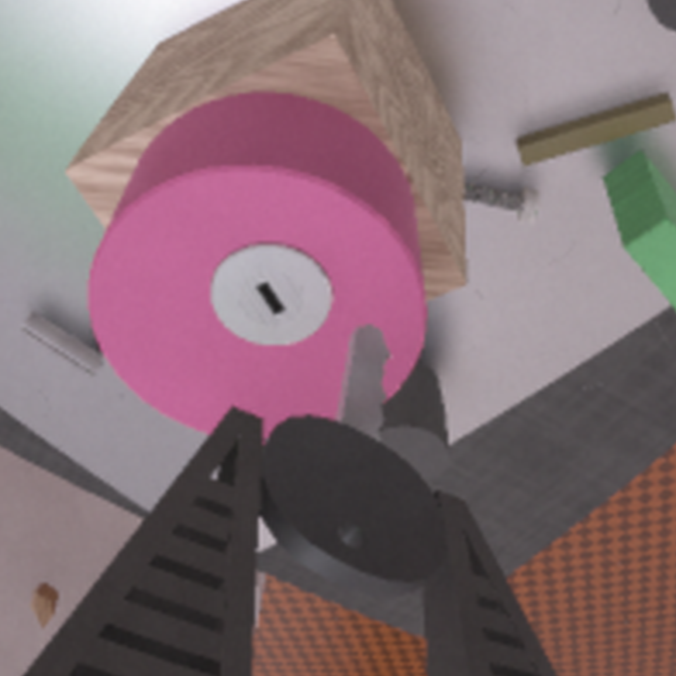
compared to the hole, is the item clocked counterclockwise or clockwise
counterclockwise
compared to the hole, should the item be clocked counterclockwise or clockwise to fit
clockwise
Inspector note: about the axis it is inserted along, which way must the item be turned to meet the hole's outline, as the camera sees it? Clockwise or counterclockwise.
clockwise
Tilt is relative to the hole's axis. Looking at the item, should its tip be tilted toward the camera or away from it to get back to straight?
toward
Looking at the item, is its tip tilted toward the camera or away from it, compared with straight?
away
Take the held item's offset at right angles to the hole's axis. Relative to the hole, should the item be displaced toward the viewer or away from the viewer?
Away from the viewer
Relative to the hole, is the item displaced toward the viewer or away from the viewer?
Toward the viewer
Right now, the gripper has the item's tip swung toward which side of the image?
Right
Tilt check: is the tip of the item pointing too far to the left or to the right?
right
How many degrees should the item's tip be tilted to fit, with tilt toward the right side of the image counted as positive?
-5°
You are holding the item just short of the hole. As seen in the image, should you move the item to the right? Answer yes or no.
No
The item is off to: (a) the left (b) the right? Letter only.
b
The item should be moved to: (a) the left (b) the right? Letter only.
a
